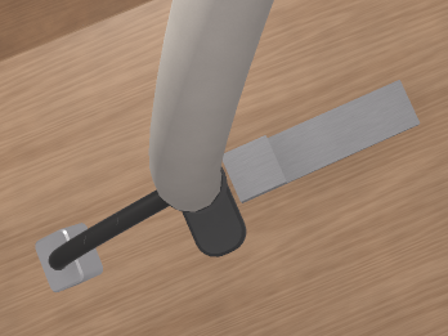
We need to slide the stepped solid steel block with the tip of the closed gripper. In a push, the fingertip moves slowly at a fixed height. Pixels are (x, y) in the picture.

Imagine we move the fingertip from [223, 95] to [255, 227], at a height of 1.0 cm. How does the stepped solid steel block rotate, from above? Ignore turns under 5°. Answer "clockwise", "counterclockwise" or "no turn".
counterclockwise
